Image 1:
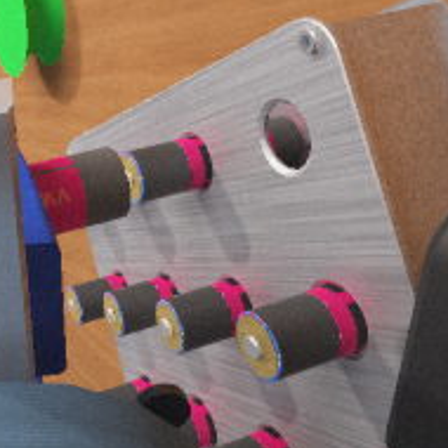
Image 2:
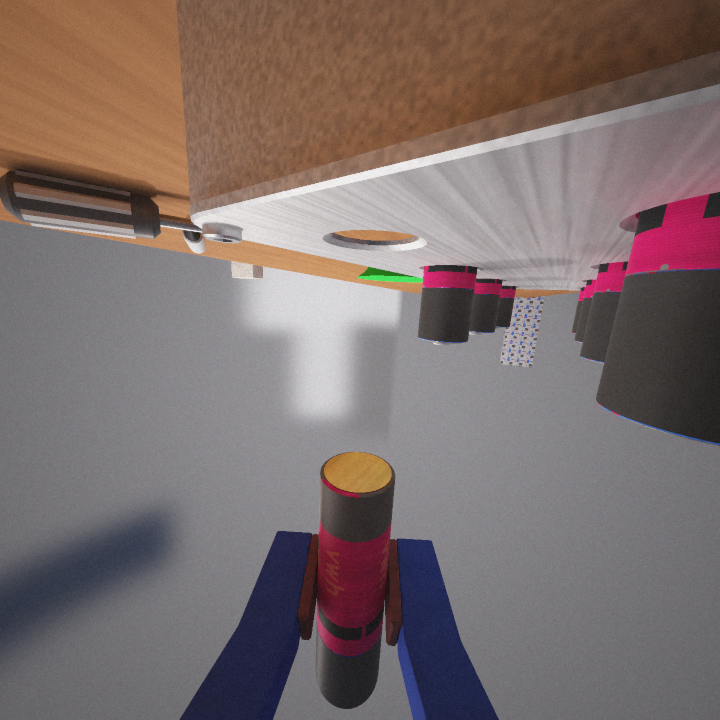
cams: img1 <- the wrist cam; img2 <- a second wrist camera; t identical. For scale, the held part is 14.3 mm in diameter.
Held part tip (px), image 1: (115, 181)
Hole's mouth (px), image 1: (283, 137)
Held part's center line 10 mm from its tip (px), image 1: (68, 193)
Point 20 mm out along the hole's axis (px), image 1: (203, 157)
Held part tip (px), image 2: (357, 470)
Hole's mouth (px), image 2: (374, 242)
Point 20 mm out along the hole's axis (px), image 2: (367, 359)
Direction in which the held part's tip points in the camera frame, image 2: [0.05, -0.98, -0.21]
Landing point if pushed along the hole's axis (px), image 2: (370, 239)
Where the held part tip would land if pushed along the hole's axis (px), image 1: (290, 138)
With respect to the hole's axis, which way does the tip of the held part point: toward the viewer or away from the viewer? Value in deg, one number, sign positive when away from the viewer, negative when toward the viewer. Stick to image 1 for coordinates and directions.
0.0
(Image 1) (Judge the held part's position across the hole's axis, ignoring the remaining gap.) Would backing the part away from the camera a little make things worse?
No
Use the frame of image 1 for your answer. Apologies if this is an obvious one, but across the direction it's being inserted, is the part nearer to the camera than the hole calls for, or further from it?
nearer
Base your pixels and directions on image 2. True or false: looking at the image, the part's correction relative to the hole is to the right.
True
